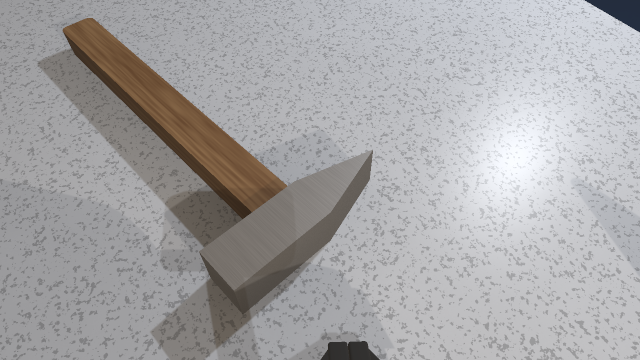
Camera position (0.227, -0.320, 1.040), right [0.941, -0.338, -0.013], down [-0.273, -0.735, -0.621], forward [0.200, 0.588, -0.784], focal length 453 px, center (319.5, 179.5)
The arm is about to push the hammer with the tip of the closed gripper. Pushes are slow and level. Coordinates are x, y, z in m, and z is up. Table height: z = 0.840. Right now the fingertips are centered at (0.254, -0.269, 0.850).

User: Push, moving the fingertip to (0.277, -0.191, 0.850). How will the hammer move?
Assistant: It slides, and turns counterclockwise by about 20° (seen from above).
